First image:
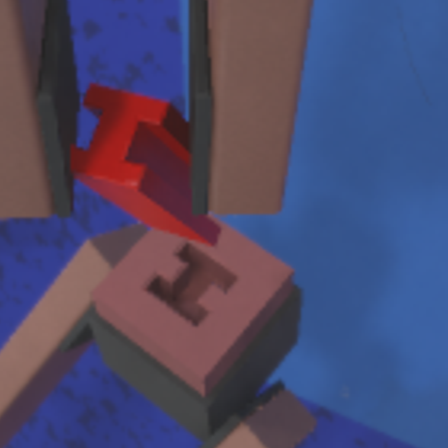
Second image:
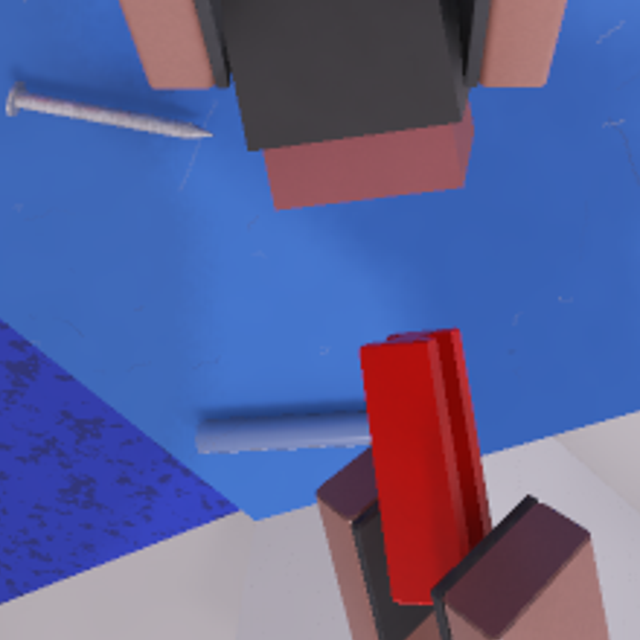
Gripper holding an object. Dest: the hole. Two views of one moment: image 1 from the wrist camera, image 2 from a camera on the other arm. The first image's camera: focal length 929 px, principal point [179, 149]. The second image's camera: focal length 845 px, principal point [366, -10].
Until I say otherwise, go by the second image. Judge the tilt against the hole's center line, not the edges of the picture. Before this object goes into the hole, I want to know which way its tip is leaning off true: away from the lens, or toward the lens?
Away from the lens
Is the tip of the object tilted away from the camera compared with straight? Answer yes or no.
yes
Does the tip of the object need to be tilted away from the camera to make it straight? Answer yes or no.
no
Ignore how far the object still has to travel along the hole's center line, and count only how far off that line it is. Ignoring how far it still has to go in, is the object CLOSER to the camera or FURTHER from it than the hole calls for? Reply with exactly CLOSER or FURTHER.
FURTHER
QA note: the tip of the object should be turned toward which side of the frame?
Left
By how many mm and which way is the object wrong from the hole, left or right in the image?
0.9 mm left
